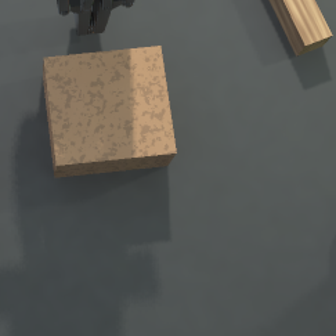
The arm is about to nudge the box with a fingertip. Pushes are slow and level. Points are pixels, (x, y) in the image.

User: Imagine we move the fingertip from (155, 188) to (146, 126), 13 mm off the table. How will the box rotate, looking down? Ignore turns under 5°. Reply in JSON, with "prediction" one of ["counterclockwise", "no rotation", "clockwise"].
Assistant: {"prediction": "counterclockwise"}
